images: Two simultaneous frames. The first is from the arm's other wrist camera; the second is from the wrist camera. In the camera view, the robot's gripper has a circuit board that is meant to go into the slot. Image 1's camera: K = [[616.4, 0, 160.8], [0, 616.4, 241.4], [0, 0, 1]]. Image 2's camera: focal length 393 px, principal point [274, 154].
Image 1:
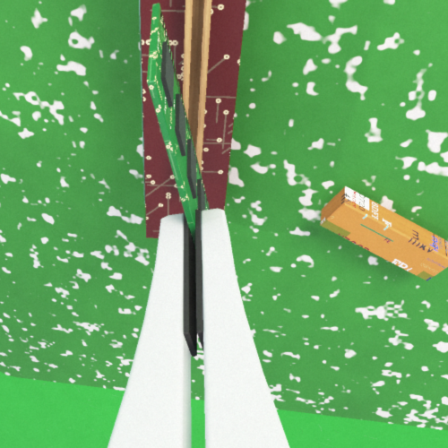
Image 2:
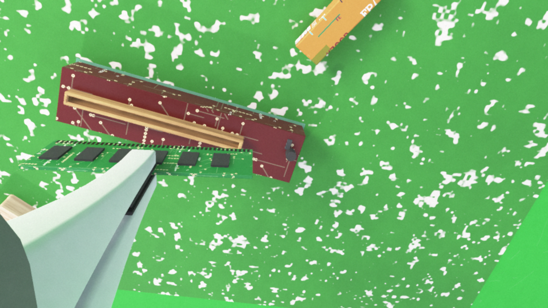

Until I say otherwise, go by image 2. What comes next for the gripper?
Turn the circuit board 13 degrees clockwise, as seen from its tail end. Shift the circuit board 7 mm to the left and 2 mm toward the top of the picture. Then slide it straight in.

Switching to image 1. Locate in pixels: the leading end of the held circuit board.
[193, 155]

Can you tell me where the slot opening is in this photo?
[195, 71]

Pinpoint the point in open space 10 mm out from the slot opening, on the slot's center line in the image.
[195, 90]

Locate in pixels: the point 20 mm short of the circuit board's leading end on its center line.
[194, 204]

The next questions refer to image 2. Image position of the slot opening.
[155, 123]

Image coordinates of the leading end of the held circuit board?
[155, 146]

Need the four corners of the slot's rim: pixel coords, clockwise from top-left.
[69, 96], [238, 142], [236, 148], [68, 102]

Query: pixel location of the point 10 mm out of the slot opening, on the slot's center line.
[150, 128]

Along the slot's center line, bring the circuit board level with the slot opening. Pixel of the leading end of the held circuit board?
[169, 127]

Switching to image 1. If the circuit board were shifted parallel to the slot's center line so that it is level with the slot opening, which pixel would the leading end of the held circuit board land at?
[194, 93]
